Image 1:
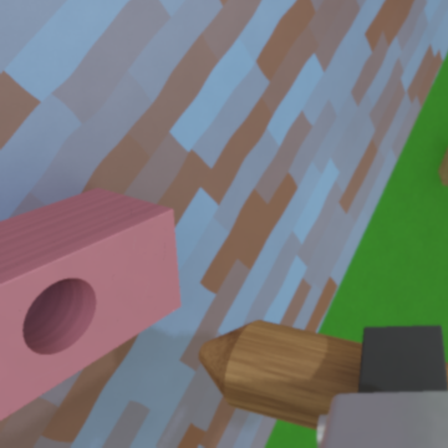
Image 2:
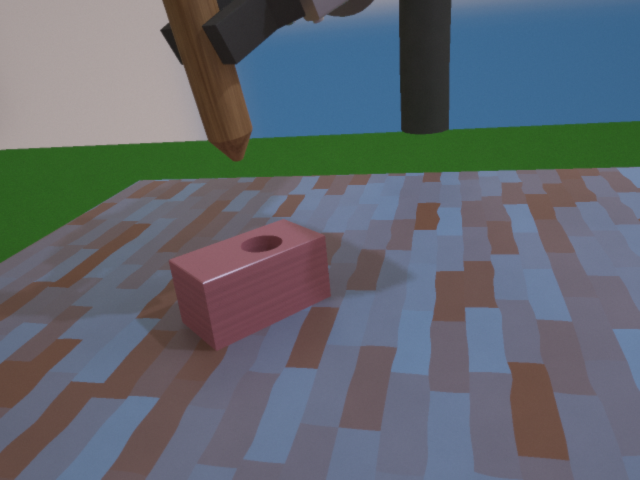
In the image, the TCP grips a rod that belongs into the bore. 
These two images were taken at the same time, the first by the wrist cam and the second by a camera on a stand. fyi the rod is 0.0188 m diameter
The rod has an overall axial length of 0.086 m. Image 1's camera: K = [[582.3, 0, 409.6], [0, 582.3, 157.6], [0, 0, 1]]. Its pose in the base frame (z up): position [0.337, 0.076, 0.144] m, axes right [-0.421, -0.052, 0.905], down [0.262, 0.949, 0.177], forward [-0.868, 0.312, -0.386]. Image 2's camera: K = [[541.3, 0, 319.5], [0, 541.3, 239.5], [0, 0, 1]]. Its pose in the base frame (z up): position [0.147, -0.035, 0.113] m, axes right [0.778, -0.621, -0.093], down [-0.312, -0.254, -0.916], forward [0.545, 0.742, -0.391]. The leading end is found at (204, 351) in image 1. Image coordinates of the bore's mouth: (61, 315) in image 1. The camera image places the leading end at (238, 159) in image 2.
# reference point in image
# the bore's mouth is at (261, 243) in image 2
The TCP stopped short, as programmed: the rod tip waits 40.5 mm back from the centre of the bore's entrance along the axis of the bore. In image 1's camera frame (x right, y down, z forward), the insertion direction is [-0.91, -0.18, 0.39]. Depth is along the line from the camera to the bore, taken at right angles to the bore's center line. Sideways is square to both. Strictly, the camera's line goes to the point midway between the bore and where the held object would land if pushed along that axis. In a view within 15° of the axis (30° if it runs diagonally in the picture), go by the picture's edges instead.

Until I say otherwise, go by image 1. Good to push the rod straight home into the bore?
No. Tilt the rod's back end 6° toward the bottom of the picture and 6° nearer to the camera, pivoting on its leading end. Shift the rod 0.0044 m toward the bottom of the picture and 0.0033 m nearer to the camera. Then push it straight in.
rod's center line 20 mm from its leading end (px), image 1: (283, 371)
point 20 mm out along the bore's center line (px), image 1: (119, 340)
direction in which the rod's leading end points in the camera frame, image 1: [-0.96, -0.14, 0.25]
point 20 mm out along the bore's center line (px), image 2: (255, 201)
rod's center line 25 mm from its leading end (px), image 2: (220, 101)
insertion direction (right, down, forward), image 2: [0.09, 0.92, 0.39]
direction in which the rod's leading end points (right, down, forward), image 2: [0.21, 0.86, 0.47]
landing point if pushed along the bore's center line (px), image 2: (252, 247)
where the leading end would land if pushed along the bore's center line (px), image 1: (81, 303)
